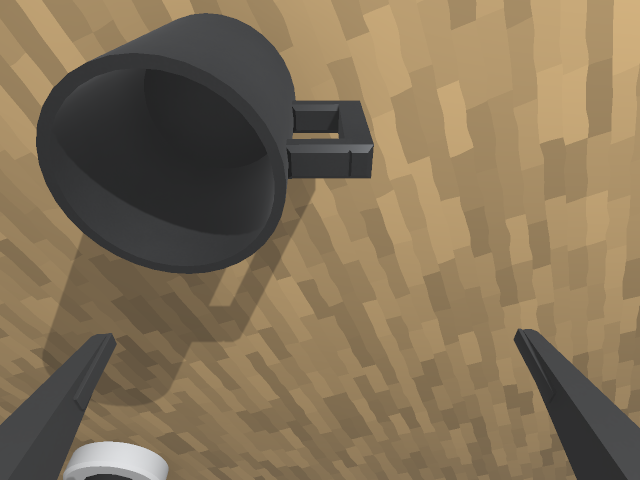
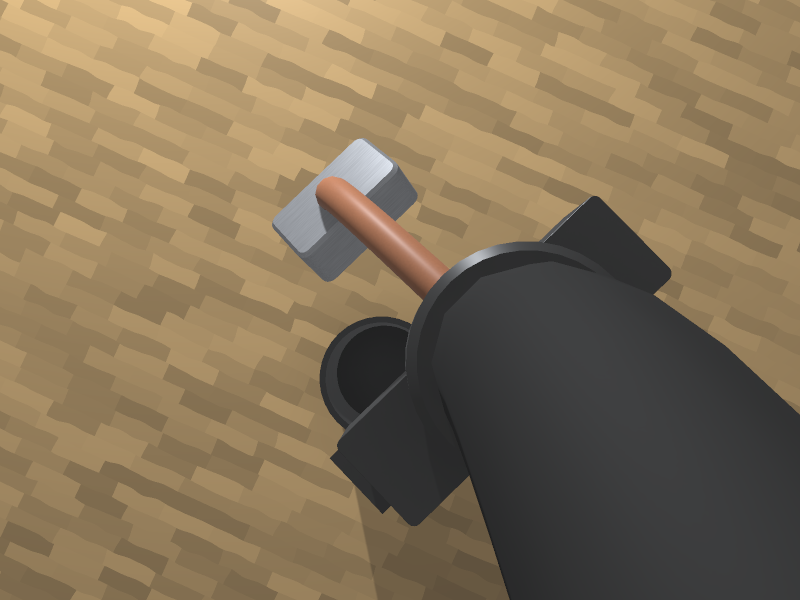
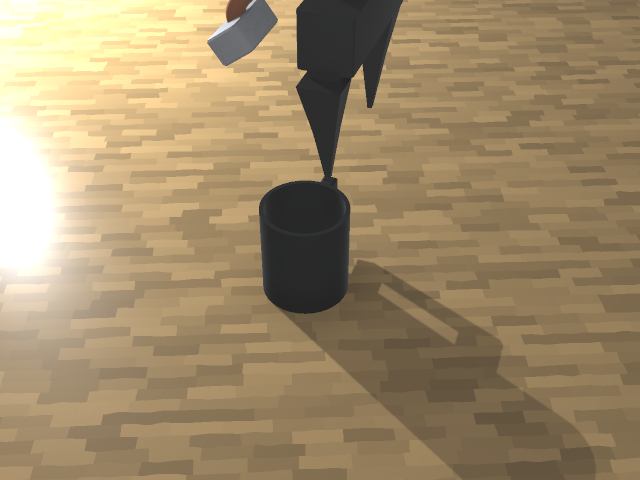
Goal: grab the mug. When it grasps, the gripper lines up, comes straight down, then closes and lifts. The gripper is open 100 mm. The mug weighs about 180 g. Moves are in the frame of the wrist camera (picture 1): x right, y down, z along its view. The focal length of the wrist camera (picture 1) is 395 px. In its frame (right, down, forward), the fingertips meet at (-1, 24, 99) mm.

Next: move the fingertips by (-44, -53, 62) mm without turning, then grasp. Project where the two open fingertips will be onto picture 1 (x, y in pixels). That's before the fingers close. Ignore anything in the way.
(85, 168) and (331, 166)

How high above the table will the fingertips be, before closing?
38 mm

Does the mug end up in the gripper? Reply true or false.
true
